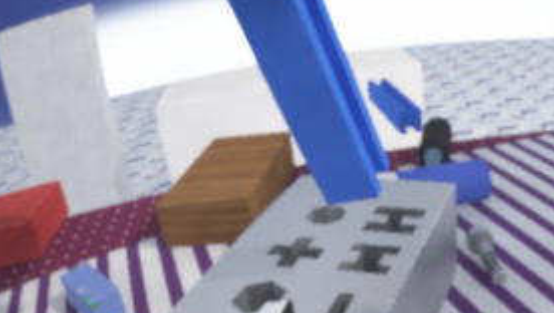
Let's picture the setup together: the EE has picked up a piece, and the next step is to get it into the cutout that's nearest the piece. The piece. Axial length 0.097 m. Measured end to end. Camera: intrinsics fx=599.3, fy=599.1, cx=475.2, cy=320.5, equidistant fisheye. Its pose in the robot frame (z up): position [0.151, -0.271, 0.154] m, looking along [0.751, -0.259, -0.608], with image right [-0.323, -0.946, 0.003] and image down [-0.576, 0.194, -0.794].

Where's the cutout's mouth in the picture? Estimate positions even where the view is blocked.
[369, 258]
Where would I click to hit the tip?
[358, 183]
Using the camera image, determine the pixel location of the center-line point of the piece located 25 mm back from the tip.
[325, 110]
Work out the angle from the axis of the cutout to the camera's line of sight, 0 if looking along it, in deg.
59
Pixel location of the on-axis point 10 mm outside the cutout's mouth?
[366, 229]
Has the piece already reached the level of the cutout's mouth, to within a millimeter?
no
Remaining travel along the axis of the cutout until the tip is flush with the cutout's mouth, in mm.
26.1 mm
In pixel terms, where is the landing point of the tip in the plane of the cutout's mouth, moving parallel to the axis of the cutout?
[367, 263]
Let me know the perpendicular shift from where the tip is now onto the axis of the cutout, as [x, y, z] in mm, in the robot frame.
[2.6, -1.3, 0.0]
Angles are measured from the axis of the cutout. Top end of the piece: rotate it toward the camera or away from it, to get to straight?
Away
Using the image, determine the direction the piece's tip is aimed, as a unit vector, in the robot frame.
[0.15, -0.29, -0.95]
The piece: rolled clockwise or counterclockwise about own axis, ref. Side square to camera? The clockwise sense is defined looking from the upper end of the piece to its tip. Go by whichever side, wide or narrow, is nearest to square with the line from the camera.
clockwise
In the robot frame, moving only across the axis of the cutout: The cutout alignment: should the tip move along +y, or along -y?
-y
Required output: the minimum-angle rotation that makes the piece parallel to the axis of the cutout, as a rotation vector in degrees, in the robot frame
[17, 9, 0]
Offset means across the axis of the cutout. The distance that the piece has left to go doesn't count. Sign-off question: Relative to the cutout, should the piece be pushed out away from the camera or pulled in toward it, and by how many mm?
Out away from the camera, 2.8 mm
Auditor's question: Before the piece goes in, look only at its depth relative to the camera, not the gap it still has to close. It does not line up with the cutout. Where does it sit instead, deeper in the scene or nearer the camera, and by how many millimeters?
Nearer the camera, 2.8 mm
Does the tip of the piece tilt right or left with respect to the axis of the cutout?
right
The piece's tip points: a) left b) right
b
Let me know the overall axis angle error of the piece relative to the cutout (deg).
19
